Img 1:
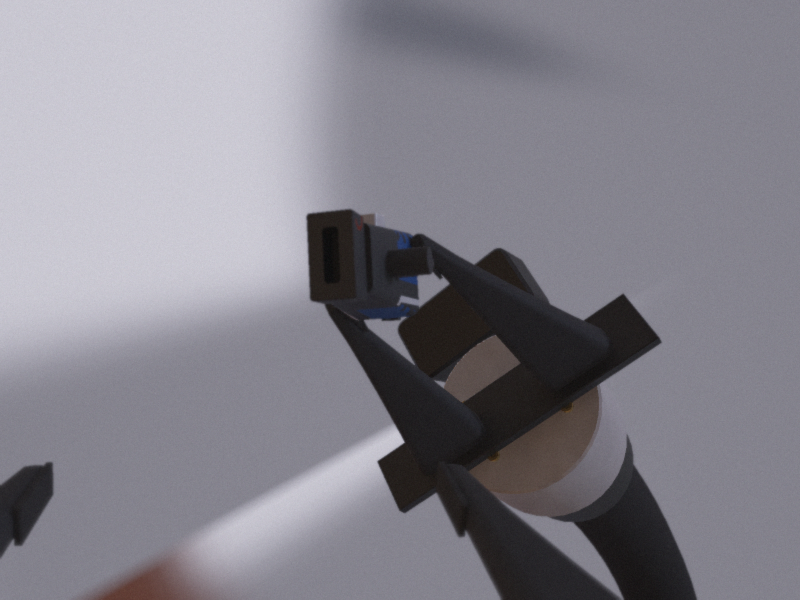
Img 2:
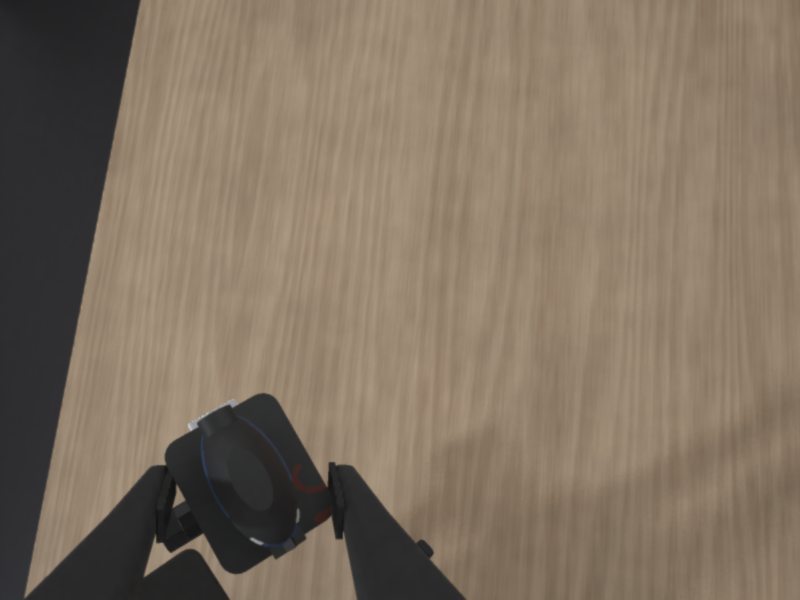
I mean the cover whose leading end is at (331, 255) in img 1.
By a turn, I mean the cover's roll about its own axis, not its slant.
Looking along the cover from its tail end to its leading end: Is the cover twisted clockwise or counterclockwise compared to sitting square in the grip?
Counterclockwise

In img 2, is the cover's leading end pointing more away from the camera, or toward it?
Away

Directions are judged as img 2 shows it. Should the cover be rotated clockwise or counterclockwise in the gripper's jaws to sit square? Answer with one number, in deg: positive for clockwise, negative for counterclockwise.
31.0

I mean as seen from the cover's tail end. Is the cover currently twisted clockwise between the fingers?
No

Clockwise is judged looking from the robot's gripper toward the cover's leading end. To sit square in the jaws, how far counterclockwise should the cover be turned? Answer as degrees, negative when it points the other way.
-31.0
